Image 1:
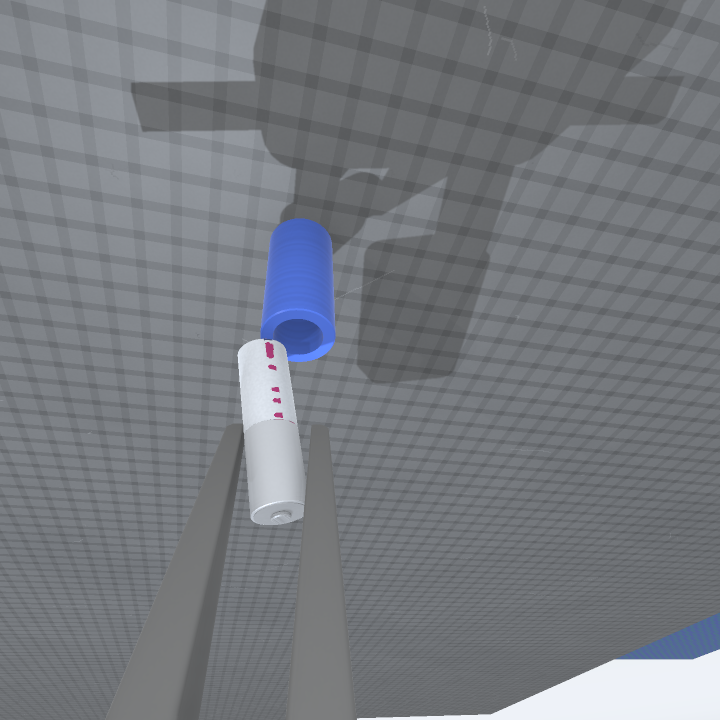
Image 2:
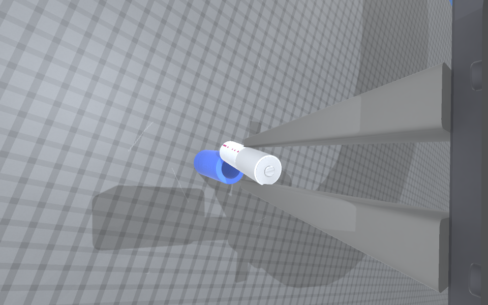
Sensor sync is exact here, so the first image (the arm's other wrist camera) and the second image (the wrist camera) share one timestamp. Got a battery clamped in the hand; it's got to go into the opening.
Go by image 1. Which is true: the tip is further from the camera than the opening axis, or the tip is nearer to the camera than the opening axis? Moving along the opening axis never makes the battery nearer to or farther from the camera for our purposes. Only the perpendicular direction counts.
further

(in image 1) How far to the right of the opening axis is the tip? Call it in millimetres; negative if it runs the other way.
-10.2

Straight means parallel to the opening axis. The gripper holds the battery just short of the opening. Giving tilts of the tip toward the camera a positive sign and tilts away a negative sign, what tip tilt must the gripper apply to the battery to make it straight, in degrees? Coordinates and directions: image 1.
-4°

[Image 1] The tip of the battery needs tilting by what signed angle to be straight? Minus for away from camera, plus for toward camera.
-4°

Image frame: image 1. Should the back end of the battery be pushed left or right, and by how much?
Left, 9°
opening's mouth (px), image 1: (298,337)
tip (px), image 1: (262,353)
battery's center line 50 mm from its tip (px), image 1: (280,514)
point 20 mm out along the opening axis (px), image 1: (296,389)
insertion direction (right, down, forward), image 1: [-0.06, -0.73, 0.68]
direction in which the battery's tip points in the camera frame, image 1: [-0.20, -0.78, 0.59]
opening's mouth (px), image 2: (231,168)
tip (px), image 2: (229,151)
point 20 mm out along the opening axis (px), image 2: (246,171)
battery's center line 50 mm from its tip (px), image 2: (268,170)
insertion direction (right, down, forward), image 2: [-0.52, -0.04, 0.85]
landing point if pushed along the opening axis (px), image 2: (227,151)
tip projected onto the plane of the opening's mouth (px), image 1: (262,347)
